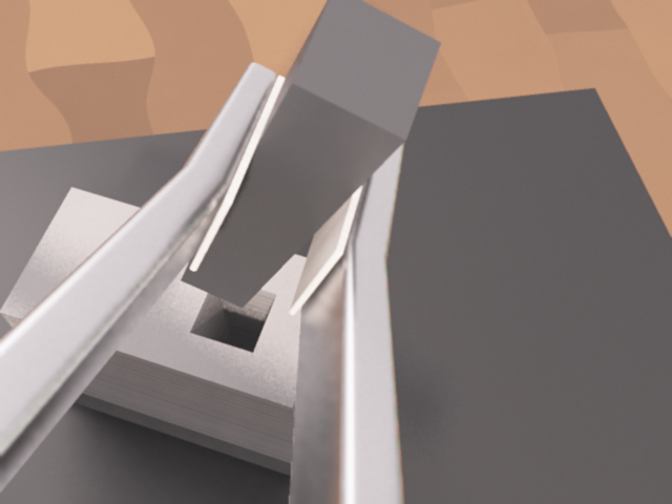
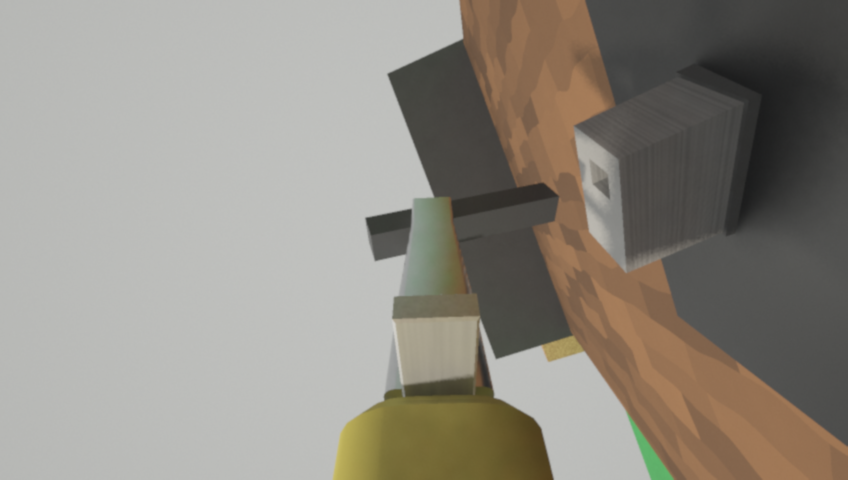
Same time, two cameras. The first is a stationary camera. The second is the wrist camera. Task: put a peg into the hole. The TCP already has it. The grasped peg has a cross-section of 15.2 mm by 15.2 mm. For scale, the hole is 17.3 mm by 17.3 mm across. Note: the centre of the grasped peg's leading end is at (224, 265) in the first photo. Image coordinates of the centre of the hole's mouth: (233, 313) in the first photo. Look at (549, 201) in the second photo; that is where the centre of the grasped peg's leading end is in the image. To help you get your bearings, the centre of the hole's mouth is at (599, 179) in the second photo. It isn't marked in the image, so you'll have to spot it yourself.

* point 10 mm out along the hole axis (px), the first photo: (230, 296)
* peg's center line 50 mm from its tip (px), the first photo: (278, 189)
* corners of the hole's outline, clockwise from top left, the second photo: (589, 158), (607, 173), (610, 200), (592, 184)
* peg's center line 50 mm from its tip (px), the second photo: (459, 220)
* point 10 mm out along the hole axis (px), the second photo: (581, 187)
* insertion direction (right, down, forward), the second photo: [0.91, -0.41, -0.09]
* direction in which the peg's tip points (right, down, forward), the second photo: [0.96, -0.21, 0.20]
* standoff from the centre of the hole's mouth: 28.1 mm
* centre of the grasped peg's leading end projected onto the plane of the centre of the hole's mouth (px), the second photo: (600, 178)
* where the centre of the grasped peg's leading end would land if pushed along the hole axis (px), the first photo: (235, 315)
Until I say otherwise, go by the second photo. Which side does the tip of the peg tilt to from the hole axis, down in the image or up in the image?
down
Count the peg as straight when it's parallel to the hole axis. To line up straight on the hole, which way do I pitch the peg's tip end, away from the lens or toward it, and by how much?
Toward the lens, 17.5°
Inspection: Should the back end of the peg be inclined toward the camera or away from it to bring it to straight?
The back end should be inclined 17.5° away from the camera.
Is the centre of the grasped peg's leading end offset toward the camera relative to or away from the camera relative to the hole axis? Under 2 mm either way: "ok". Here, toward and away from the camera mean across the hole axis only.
ok
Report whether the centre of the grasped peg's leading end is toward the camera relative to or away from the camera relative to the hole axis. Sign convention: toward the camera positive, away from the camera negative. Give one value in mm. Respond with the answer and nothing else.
+0.8
